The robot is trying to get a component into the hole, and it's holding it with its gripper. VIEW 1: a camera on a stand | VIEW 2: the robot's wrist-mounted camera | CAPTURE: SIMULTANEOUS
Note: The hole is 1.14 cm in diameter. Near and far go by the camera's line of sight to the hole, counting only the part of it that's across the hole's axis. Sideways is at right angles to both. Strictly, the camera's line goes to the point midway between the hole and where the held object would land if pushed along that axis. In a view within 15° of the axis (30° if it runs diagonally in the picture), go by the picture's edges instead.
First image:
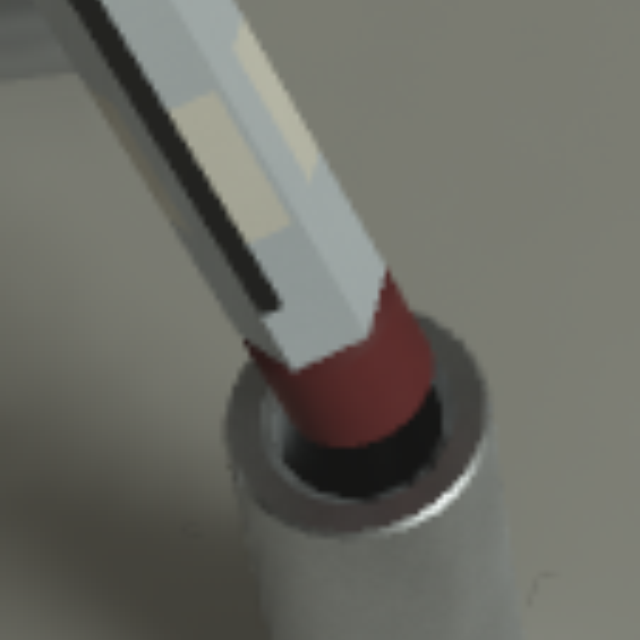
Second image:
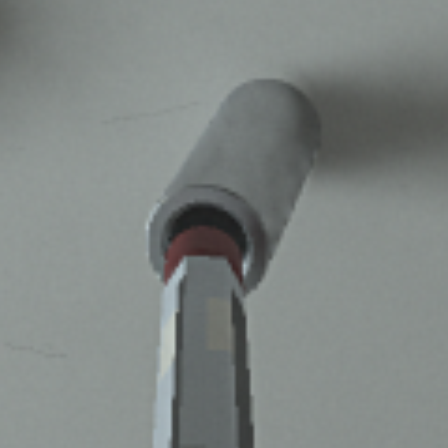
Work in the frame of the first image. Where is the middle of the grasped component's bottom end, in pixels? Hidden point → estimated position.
[362, 386]
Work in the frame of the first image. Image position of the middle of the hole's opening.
[357, 416]
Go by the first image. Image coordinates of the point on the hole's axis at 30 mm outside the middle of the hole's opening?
[318, 196]
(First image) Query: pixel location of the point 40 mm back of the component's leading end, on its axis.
[167, 56]
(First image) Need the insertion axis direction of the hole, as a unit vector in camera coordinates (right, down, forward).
[-0.03, 0.59, 0.81]
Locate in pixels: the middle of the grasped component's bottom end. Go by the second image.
[203, 261]
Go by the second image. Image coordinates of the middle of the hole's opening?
[206, 246]
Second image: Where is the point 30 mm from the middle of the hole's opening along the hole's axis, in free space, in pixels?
[152, 348]
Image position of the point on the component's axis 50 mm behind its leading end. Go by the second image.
[203, 426]
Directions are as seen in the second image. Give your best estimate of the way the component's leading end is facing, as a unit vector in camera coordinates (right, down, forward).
[0.00, -0.15, 0.99]
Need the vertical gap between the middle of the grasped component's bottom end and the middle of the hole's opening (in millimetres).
3 mm
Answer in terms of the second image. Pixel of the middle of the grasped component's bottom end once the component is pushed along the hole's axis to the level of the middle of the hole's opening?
[207, 253]
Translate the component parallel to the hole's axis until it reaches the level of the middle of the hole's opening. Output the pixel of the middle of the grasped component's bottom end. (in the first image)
[365, 404]
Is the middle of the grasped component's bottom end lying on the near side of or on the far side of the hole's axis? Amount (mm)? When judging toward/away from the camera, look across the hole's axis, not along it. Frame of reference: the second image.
Far side, 1 mm
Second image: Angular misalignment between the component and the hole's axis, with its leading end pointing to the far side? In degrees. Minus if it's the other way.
10.1
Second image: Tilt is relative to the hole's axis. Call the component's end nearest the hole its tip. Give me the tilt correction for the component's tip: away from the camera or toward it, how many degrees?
Toward the camera, 10.1°
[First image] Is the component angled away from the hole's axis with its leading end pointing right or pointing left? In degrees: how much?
Right, 12.0 degrees
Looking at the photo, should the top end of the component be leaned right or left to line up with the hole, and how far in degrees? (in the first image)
Right, 12.0°
